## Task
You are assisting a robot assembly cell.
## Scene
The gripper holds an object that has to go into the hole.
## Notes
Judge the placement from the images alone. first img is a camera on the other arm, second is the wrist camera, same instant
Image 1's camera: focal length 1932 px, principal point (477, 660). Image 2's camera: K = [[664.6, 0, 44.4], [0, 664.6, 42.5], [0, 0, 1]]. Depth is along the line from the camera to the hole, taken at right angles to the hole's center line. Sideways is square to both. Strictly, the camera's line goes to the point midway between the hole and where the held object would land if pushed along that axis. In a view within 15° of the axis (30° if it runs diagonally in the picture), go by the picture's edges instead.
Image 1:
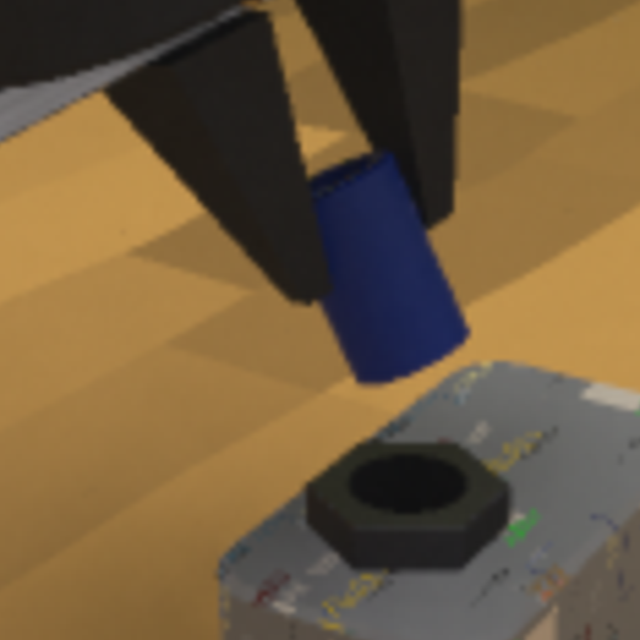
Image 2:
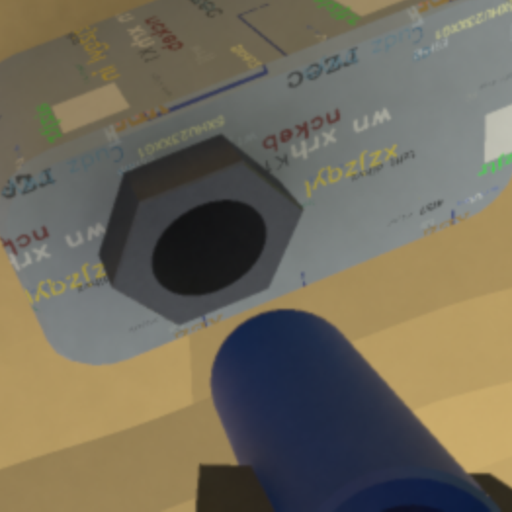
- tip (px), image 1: (413, 356)
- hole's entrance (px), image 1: (408, 483)
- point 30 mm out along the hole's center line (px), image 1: (407, 308)
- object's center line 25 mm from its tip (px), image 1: (343, 205)
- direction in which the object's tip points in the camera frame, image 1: [0.40, 0.82, 0.41]
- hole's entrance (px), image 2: (209, 249)
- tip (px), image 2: (285, 381)
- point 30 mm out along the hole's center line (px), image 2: (320, 428)
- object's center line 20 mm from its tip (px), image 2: (357, 497)
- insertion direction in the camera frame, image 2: [-0.21, -0.42, 0.88]
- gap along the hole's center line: 23 mm
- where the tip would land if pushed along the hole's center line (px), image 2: (208, 256)
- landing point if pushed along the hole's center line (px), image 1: (413, 486)
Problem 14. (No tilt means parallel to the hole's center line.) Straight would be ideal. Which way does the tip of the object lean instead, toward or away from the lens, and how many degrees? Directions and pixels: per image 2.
Away from the lens, 26°
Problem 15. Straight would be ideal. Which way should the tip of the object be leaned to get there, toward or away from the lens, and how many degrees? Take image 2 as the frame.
Toward the lens, 26°
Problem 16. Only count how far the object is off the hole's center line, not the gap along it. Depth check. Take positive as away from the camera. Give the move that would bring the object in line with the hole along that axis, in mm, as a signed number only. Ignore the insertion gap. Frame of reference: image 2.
-1
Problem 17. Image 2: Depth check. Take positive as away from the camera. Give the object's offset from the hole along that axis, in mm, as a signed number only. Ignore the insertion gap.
+1
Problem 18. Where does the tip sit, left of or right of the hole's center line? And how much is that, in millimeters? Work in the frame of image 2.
left, 1 mm
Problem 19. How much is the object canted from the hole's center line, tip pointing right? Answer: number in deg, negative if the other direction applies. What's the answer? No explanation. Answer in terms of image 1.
24
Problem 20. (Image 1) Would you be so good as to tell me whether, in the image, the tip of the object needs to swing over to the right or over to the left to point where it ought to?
It needs to swing 24° over to the left.
